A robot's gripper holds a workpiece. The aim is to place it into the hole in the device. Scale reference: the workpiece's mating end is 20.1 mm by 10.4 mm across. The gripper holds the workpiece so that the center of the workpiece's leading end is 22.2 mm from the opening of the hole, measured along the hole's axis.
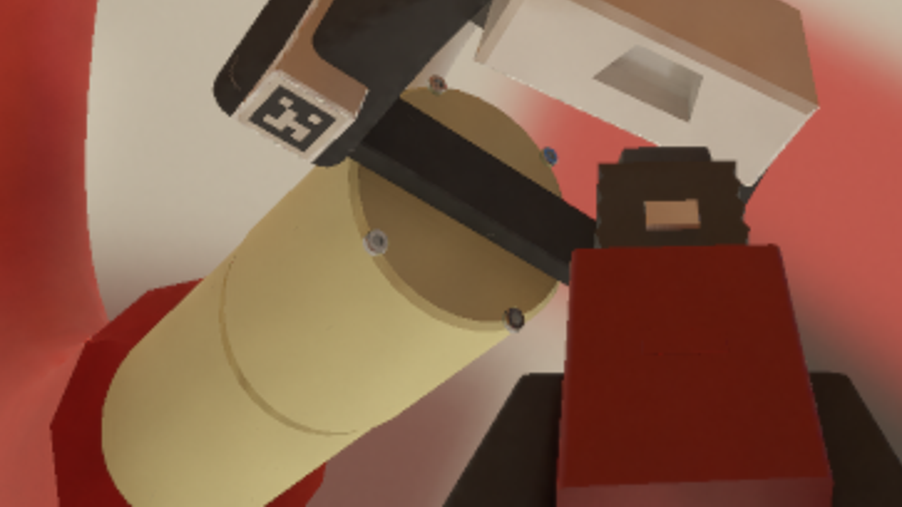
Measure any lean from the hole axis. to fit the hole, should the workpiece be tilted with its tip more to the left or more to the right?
right
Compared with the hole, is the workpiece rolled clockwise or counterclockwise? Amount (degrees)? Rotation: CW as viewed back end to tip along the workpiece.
Counterclockwise, 29°
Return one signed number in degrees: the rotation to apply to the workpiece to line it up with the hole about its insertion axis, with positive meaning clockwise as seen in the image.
29
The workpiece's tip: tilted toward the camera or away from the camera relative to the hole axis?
Away
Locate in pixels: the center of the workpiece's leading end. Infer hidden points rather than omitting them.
[664, 172]
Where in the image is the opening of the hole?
[655, 80]
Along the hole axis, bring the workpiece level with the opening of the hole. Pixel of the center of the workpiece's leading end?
[666, 83]
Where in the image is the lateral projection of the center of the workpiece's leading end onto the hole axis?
[652, 169]
